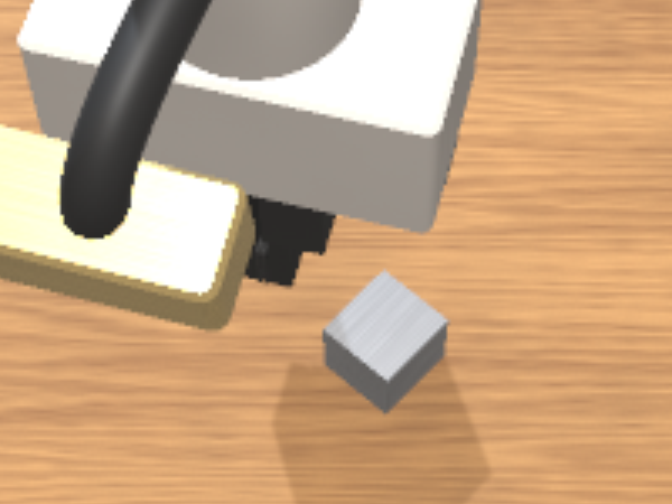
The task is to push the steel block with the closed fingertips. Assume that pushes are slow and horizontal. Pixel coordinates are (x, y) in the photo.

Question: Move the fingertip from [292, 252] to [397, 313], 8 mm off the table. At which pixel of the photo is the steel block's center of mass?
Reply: [385, 342]

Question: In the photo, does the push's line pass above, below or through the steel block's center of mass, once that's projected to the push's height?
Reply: Above it

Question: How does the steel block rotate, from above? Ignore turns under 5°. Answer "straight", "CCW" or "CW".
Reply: CW
